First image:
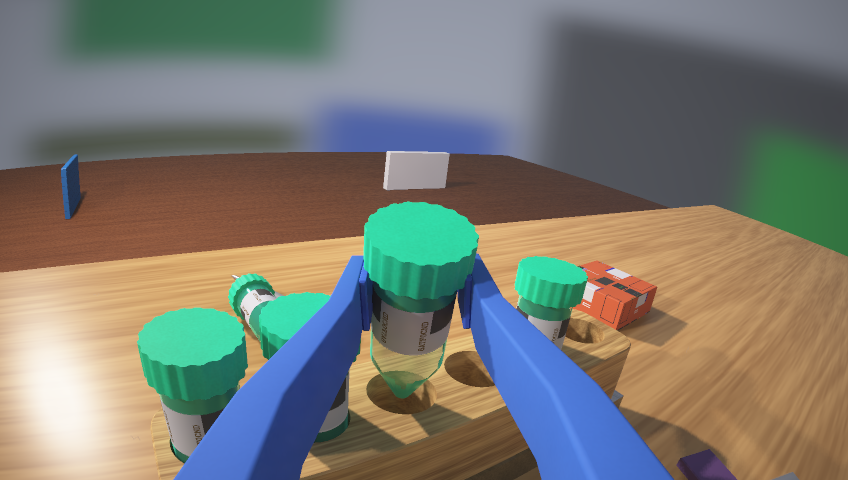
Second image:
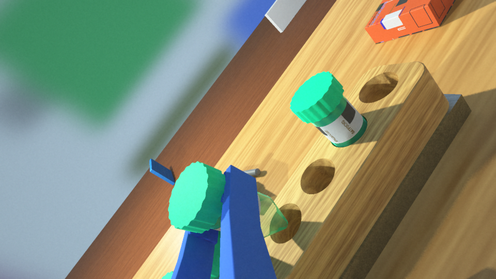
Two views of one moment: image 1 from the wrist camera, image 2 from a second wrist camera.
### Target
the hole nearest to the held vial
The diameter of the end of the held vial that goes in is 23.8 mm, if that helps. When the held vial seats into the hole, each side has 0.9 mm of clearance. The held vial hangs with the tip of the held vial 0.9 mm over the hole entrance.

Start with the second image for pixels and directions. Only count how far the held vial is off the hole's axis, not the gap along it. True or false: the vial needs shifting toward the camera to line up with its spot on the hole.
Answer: False
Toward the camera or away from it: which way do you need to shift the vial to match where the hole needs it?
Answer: Away
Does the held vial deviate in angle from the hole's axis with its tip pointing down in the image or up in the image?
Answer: up
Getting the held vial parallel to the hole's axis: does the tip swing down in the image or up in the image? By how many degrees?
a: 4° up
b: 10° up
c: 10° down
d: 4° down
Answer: c
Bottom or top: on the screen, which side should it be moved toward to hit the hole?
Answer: top
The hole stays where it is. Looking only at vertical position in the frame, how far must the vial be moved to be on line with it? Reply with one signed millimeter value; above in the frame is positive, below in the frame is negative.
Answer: +0.9 mm
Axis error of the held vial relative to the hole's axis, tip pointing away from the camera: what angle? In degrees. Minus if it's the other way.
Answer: 12
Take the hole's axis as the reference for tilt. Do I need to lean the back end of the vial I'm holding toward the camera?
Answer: No.
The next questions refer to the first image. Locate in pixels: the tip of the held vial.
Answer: (401, 391)
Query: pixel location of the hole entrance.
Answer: (401, 391)
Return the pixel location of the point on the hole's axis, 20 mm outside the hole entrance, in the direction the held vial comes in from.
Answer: (407, 345)
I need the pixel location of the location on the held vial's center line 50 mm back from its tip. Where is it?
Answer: (415, 285)
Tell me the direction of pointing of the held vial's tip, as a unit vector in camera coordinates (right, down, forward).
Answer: [-0.11, 0.82, 0.56]
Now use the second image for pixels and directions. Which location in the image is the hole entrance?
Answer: (284, 222)
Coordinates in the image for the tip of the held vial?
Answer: (284, 224)
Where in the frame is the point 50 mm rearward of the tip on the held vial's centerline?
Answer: (219, 203)
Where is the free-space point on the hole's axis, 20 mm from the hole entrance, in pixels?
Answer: (261, 207)
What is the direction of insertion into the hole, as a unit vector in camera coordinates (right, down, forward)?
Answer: [0.72, 0.57, 0.40]
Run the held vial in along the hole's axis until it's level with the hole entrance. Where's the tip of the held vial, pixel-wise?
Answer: (285, 224)
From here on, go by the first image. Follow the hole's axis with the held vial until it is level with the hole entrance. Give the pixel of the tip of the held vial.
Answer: (401, 393)
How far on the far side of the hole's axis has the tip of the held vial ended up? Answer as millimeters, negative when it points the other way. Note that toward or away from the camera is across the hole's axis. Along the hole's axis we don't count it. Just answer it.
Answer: -1.5
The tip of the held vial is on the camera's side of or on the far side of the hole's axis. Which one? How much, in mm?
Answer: camera's side, 1.5 mm
